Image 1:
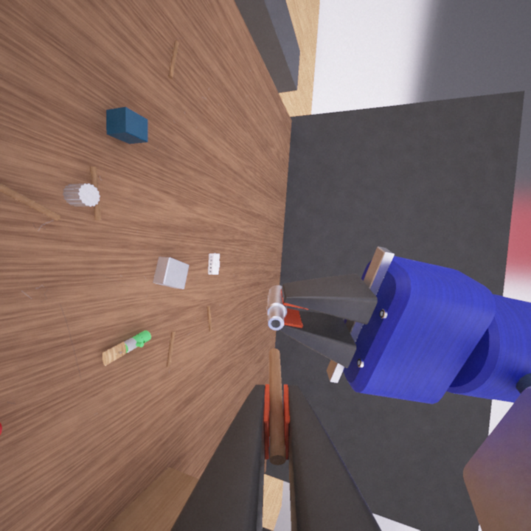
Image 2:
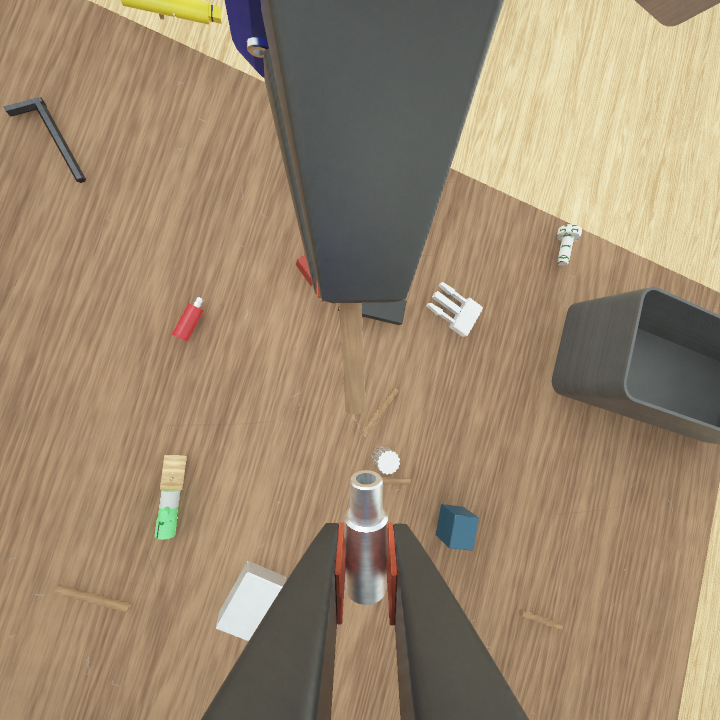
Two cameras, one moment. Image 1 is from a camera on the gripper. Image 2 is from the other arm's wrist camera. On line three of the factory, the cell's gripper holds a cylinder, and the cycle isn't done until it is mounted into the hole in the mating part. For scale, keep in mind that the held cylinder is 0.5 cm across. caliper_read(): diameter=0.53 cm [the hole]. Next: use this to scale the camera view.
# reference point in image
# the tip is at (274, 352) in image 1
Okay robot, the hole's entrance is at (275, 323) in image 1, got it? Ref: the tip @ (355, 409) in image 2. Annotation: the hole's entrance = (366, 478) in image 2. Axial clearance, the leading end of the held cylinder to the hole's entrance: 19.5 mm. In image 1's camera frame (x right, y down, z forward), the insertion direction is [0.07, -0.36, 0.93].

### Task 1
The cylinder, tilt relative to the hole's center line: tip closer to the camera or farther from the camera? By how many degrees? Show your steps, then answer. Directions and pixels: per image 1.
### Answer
Tip at (274, 352)
30 mm back along its center line: (276, 412)
If it were straight, that would be at (270, 408)
The difference has a component of 3.1 px farther from the camera
At about 2.04 px/mm, that's 3.1 / 2.04 = 1.5 mm
Its tail end leans asin(1.5 / 30) = 3° that way, so its tip points closer to the camera
Answer: 3 deg closer
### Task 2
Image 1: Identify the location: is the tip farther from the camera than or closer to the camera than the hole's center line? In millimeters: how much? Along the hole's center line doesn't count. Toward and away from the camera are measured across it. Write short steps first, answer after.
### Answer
Image 1: tip at (274, 352), hole at (275, 323)
Image 2: tip at (355, 409), hole at (366, 478)
Let g be the gap along the axis, d the offset away from image 1's camera, and s the offset to the right in image 1
s ≈ 0.1 mm
In image 1 it looks 13.1 mm out along the axis: 0.56 g + 0.83 d = 13.1
In image 2 it looks 16.0 mm out along the axis: 0.84 g - 0.1 d - 0.54 s = 16.0
Solving: g = 19.4 mm, d = 2.7 mm
Answer: 2.7 mm farther
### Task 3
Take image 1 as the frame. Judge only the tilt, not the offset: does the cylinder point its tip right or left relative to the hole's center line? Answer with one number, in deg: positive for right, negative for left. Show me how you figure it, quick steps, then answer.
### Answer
Tip at (274, 352)
30 mm back along its center line: (276, 412)
If it were straight, that would be at (270, 408)
The difference has a component of 5.5 px right
At about 2.8 px/mm, that's 5.5 / 2.8 = 2.0 mm
Its tail end leans asin(2.0 / 30) = 4° that way, so its tip points left
Answer: -4
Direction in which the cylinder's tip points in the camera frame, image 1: [0.01, -0.41, 0.91]
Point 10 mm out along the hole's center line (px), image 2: (366, 443)
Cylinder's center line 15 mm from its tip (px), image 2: (352, 351)
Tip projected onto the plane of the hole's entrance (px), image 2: (356, 479)
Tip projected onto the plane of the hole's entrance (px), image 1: (275, 328)
